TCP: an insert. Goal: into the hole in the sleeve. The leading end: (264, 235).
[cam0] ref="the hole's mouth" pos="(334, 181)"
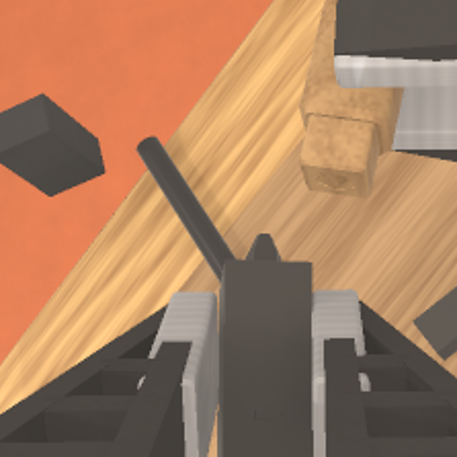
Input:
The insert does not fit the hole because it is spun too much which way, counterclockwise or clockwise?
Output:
clockwise

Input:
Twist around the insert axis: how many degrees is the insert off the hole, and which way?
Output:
15°, clockwise

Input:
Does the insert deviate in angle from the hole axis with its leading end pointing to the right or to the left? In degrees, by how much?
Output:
left, 13°

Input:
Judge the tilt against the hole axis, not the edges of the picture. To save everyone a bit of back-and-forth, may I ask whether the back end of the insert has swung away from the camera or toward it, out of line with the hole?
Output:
Toward

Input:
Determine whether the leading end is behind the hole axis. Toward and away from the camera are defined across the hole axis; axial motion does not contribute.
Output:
yes

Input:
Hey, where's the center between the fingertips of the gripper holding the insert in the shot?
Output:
(266, 340)

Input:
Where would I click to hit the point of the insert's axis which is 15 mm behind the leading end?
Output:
(264, 348)

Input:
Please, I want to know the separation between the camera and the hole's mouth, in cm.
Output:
13.8 cm

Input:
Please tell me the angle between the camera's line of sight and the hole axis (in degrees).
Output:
67°

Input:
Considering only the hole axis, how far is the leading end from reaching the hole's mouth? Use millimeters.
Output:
7.2 mm

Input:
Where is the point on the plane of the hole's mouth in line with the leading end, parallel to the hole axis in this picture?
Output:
(276, 185)

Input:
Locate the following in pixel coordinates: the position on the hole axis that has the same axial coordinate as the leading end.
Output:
(322, 233)
